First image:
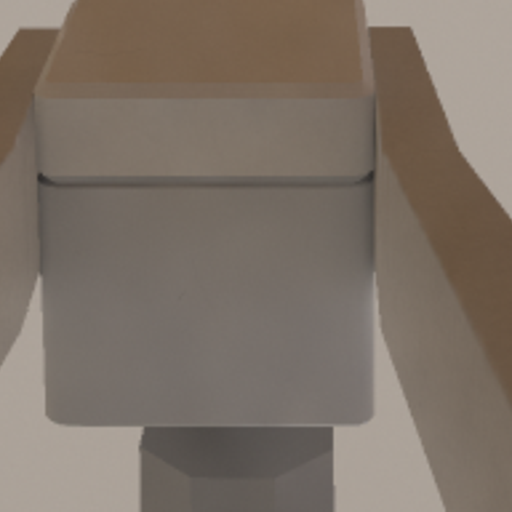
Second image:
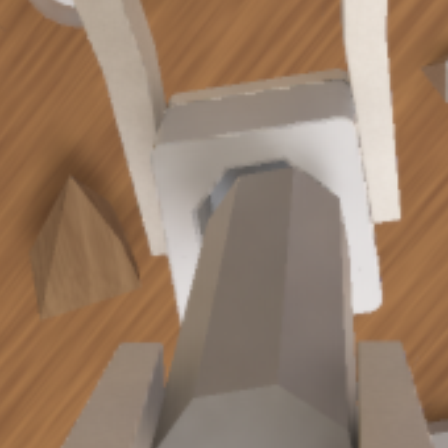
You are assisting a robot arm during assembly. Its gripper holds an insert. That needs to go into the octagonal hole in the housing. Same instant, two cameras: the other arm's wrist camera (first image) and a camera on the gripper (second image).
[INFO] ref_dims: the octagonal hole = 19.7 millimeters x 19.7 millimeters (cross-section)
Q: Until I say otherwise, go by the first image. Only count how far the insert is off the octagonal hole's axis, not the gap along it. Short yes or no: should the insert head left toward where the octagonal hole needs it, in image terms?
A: Yes

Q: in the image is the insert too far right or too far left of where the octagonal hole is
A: too far right

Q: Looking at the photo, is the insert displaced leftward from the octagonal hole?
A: No

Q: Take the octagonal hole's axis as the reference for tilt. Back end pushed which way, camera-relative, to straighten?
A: Away from the camera.

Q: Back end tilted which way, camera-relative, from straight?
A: Toward the camera.

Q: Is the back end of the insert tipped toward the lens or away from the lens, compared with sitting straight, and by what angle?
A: Toward the lens, 3°

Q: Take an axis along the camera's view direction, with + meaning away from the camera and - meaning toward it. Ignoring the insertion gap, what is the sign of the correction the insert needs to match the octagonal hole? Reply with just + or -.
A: +

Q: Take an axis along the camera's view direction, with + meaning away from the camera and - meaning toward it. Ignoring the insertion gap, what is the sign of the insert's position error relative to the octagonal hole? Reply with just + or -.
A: -
